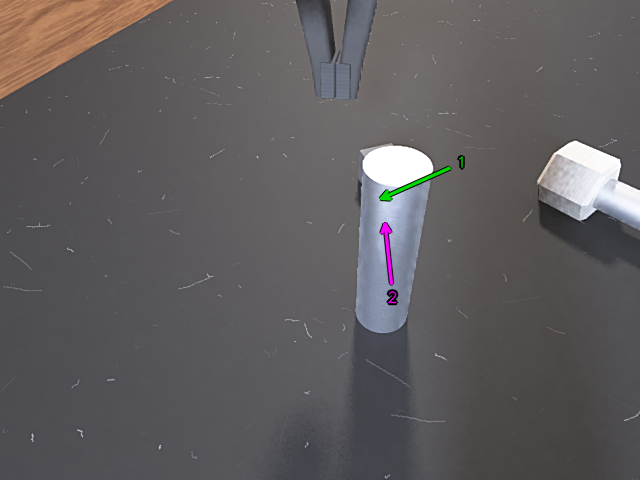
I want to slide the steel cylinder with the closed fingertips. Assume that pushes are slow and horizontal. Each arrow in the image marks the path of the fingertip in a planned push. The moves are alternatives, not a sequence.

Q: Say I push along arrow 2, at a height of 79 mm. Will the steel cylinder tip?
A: Yes

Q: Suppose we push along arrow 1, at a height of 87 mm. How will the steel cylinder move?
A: It starts to tip over.

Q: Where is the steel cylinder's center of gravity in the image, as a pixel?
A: (388, 249)
